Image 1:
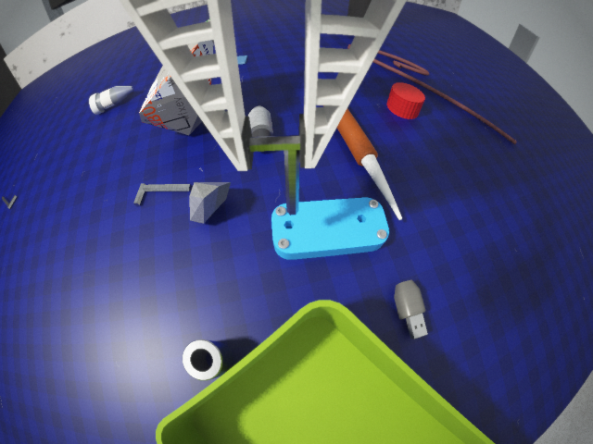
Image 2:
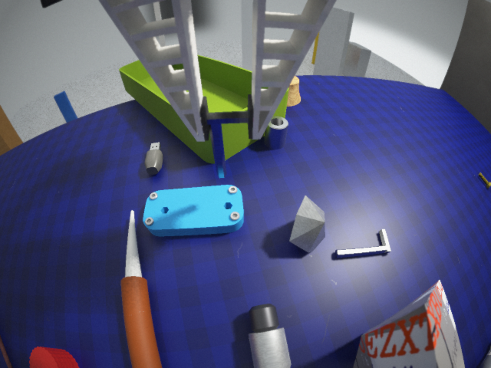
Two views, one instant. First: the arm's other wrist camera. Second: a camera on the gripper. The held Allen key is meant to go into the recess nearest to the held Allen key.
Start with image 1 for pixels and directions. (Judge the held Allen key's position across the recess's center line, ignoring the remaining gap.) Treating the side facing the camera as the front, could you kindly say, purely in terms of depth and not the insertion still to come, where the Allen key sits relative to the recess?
In front of it

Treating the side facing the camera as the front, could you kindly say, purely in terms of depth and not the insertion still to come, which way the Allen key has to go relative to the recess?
Toward the back

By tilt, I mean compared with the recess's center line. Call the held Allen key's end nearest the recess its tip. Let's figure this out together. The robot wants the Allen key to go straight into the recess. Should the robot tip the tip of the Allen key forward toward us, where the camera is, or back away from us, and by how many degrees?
Back away from us, 5.3 degrees.

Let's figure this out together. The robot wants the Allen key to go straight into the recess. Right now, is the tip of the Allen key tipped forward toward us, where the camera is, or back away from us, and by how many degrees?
Forward toward us, 5.3 degrees.

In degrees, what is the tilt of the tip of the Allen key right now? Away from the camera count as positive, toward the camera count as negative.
-5.3°

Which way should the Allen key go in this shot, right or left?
It should go left.

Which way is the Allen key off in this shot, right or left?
It's off to the right.
